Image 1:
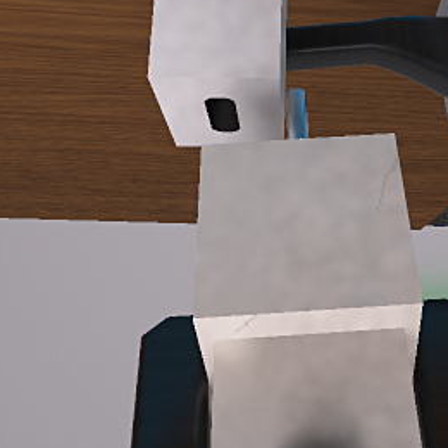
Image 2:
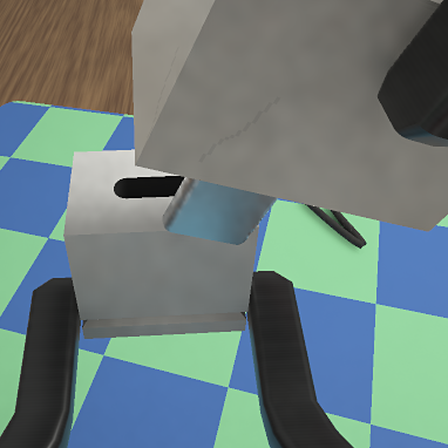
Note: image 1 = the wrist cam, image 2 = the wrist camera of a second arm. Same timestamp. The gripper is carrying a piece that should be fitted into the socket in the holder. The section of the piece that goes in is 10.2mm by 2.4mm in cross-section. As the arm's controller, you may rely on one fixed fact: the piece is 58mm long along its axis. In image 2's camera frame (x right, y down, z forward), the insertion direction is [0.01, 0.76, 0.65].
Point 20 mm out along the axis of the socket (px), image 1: (215, 271)
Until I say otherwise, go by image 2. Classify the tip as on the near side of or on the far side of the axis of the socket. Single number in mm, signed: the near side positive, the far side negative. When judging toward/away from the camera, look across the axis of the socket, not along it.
+9.2
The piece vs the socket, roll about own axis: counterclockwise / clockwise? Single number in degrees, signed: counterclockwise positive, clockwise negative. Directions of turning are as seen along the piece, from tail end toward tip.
+2
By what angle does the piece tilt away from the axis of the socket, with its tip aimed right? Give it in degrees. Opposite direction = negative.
-22
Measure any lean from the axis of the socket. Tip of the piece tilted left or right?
Left
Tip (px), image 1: (297, 117)
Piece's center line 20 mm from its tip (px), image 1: (305, 253)
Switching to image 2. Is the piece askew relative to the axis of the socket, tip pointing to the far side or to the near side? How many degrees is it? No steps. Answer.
2° to the far side
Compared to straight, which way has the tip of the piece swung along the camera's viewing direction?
Away from the camera
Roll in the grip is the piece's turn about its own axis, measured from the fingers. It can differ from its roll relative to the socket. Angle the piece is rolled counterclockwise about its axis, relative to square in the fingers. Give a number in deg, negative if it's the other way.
0
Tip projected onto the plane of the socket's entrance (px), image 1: (297, 102)
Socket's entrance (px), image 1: (222, 115)
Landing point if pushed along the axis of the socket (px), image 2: (202, 242)
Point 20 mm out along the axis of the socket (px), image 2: (155, 47)
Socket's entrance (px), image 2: (159, 186)
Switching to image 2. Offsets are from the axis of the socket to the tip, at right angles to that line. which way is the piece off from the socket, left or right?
right
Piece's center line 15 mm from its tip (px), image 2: (266, 136)
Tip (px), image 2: (203, 230)
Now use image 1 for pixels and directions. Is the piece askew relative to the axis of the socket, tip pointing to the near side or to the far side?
Far side
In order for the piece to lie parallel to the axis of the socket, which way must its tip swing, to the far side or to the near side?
Near side
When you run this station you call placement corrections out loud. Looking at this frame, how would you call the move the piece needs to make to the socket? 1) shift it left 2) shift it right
1
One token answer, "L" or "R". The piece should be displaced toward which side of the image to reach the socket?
L
